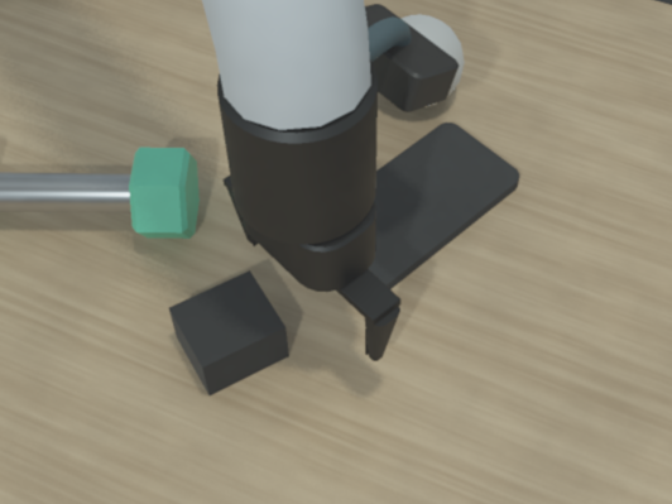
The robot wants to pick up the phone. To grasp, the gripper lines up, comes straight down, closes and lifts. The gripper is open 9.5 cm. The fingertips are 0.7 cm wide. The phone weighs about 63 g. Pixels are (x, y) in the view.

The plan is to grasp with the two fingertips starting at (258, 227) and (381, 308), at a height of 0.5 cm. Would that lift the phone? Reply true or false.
false
